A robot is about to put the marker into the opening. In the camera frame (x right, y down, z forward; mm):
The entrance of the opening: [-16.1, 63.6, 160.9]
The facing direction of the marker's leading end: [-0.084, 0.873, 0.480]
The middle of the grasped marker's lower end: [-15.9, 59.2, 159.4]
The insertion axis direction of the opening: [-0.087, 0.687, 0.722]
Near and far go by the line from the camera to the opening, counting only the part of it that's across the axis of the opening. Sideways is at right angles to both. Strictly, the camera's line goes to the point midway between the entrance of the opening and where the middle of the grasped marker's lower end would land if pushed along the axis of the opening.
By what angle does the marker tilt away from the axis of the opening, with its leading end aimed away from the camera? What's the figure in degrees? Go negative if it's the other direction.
-18
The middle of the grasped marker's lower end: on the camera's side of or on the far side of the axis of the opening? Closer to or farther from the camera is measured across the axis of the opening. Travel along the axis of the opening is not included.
far side
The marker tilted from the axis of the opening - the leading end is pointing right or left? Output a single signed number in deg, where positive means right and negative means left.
-1
